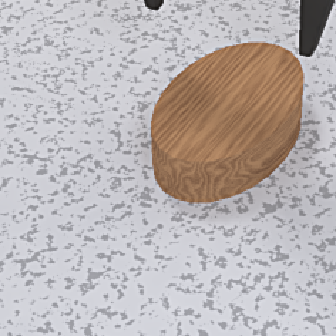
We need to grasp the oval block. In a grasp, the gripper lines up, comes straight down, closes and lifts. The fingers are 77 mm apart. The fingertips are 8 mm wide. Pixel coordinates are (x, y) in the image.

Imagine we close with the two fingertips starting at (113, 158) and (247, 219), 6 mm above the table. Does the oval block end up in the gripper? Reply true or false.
false
